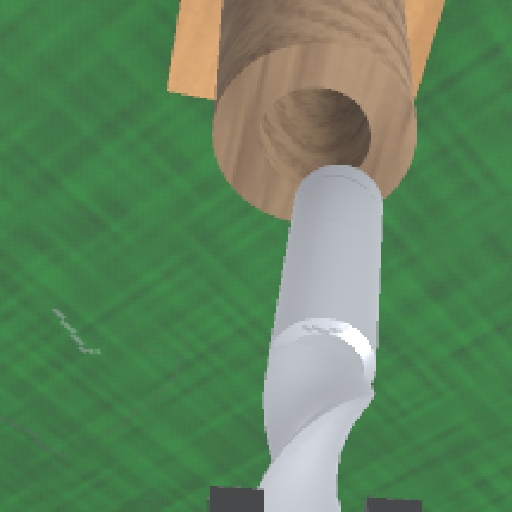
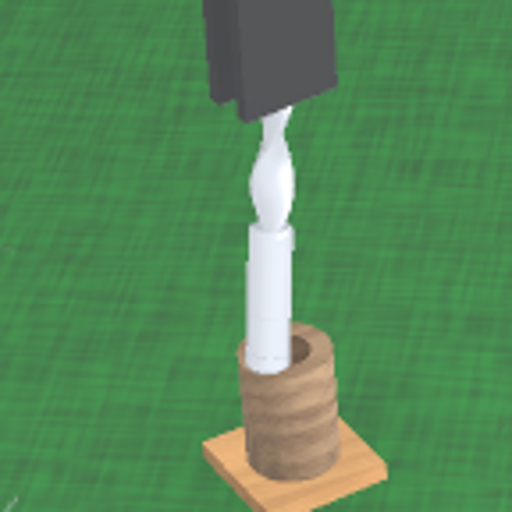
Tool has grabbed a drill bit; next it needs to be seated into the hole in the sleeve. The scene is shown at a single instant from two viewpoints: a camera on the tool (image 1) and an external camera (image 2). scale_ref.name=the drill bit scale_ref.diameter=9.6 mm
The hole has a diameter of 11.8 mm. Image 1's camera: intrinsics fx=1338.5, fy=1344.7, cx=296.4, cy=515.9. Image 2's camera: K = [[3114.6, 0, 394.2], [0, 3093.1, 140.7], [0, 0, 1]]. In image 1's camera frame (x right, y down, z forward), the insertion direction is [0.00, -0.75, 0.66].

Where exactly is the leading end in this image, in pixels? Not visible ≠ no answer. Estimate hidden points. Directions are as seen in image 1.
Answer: (338, 203)

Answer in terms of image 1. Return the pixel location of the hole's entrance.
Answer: (314, 138)

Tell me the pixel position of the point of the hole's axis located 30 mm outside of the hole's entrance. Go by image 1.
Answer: (317, 327)

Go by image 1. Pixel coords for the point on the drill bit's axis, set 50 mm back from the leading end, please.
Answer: (310, 477)

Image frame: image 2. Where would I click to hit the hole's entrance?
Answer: (284, 350)

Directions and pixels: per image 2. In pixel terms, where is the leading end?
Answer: (267, 366)

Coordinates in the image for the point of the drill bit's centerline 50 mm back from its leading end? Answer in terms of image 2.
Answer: (272, 158)

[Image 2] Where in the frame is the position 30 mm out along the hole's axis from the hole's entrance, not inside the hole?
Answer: (275, 239)

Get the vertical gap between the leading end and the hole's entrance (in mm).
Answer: 0.9 mm

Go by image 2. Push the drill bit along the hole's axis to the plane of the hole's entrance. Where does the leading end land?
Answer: (267, 369)

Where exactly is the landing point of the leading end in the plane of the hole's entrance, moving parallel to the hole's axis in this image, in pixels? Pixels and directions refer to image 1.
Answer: (338, 198)

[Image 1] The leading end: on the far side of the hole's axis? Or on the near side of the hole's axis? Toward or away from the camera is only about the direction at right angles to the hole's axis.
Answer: Far side

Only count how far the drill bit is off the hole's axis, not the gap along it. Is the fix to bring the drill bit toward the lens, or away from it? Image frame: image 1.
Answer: Toward the lens, 7.5 mm.

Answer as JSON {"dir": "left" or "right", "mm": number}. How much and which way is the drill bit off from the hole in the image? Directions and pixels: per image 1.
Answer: {"dir": "right", "mm": 2.4}

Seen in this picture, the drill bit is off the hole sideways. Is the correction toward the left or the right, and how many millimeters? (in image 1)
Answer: Toward the left, 2.4 mm

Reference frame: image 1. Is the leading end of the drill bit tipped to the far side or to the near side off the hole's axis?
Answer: Far side

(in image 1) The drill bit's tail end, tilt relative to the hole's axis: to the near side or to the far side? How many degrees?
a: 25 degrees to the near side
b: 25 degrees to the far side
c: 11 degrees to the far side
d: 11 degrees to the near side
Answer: d

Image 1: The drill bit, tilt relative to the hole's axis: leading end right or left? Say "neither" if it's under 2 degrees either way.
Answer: Right
